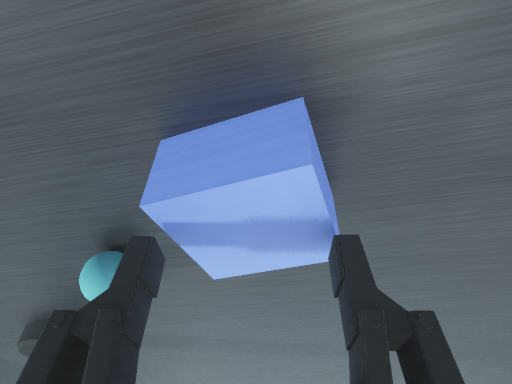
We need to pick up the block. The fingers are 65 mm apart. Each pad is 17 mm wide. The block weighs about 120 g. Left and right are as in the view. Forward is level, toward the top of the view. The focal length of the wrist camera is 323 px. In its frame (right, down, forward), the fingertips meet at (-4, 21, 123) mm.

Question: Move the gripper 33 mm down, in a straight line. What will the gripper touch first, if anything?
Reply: The block

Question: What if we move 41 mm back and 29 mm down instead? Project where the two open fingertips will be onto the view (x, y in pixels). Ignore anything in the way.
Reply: (188, 241) and (309, 241)

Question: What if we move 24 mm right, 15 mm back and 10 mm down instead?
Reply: (226, 246) and (376, 245)

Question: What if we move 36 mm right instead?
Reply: (253, 249) and (426, 248)

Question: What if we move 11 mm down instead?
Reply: (166, 223) and (327, 221)

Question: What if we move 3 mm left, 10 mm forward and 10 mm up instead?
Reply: (137, 258) and (329, 257)
